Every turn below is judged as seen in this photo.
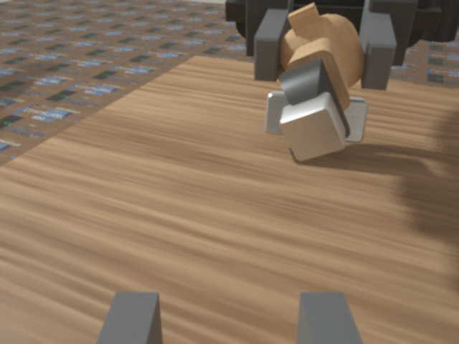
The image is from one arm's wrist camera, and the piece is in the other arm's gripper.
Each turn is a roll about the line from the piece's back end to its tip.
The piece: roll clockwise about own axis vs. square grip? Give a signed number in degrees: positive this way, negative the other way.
-27
